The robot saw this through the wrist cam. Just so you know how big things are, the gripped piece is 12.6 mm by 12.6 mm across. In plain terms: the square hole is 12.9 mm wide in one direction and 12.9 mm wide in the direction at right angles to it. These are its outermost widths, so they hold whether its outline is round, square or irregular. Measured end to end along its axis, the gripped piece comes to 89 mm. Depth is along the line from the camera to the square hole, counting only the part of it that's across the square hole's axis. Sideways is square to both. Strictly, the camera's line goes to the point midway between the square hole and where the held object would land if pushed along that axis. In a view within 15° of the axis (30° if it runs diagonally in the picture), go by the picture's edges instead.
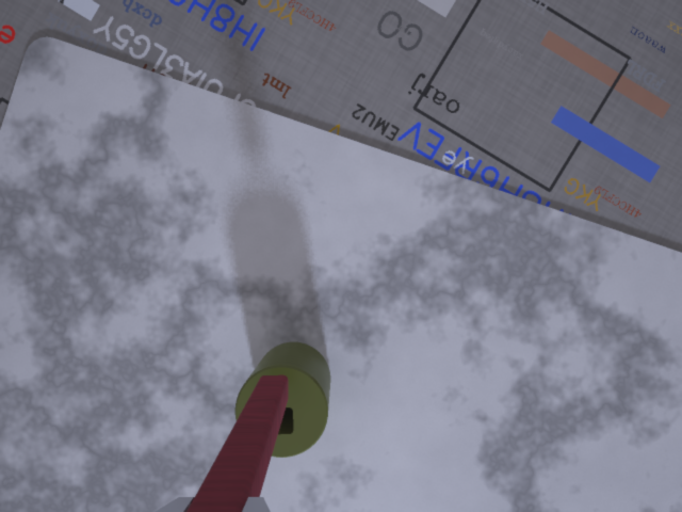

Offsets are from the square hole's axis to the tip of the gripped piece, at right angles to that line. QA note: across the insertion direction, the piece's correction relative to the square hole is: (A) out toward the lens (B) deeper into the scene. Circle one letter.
B
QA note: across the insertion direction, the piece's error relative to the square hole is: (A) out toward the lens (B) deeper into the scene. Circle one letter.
A
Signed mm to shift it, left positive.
-8.1 mm
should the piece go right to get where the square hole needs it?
yes
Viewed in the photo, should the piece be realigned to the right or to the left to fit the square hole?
Right
